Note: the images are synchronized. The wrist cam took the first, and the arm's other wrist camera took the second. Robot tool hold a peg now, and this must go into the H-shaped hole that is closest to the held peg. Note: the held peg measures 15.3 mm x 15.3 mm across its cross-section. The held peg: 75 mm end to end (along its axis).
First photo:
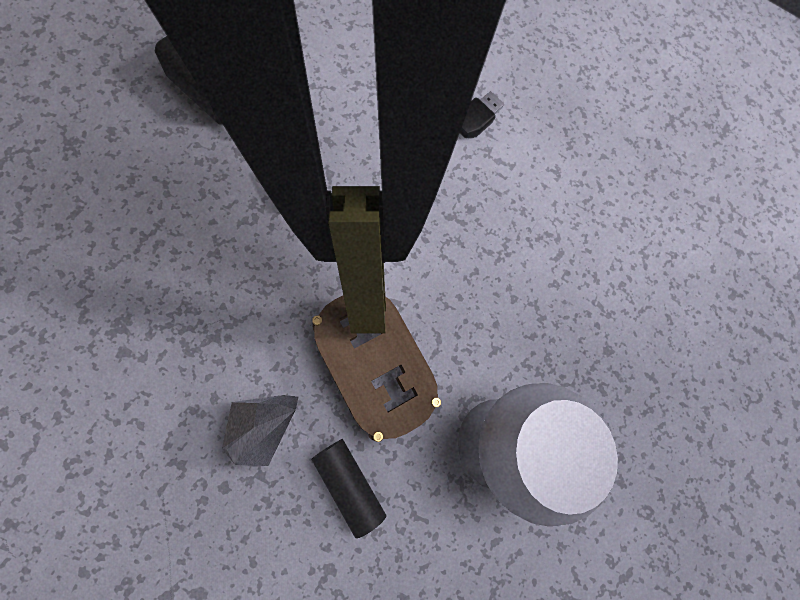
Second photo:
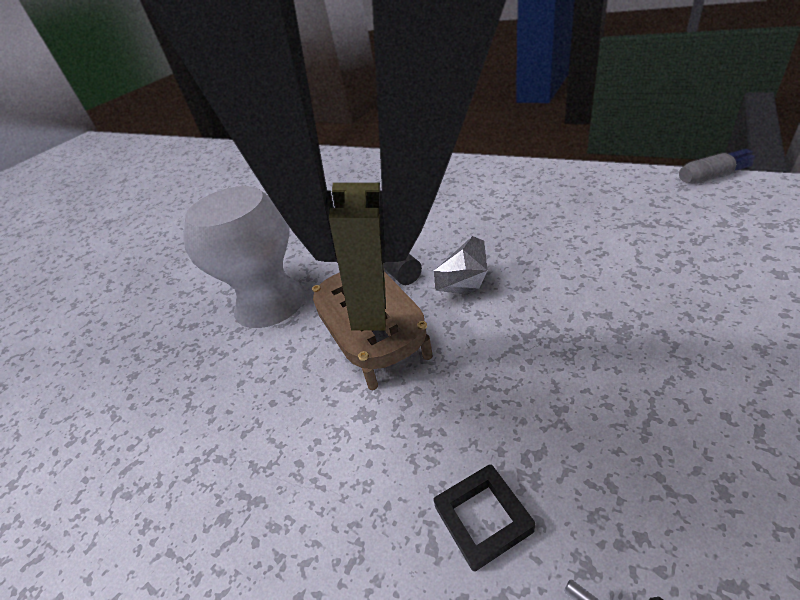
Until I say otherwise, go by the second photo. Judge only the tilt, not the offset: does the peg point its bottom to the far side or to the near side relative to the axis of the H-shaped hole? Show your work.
If it were straight, the peg would be seen about 48° from end-on
It's seen about 30° from end-on
Its rear end leans 48 - 30 = 18° to the near side, so its bottom points to the far side
Answer: Far side
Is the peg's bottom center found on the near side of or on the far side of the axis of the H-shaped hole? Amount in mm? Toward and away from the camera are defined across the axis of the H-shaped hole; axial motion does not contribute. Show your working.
Bottom at (368, 315), H-shaped hole at (378, 328)
Gap along the axis ≈ 10.1 mm
Pushed straight in, it lands at (373, 331)
Its miss has a component of 1.4 px to the near side
Scale that way ≈ 1.47 px/mm
Offset = 1.4 / 1.47 = 1.0 mm
Answer: Near side, 1.0 mm
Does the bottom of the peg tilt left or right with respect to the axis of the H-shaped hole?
Left
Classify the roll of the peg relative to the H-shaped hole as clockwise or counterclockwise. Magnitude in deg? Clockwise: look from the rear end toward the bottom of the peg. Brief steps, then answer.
Across its bottom, its midline runs from (352, 315) to (385, 315)
Matched to the H-shaped hole, that would run from (354, 323) to (383, 308)
So it's rolled about 31° clockwise
Answer: Clockwise, 31 degrees
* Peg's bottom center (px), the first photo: (368, 318)
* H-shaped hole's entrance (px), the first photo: (361, 326)
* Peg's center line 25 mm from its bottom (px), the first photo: (365, 288)
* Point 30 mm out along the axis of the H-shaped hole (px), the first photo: (366, 312)
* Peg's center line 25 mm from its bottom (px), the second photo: (365, 285)
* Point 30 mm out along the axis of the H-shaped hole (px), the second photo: (365, 279)
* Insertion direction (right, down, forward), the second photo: [0.16, 0.74, 0.65]
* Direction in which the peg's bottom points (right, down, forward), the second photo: [0.00, 0.52, 0.85]
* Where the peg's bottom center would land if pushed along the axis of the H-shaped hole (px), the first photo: (366, 322)
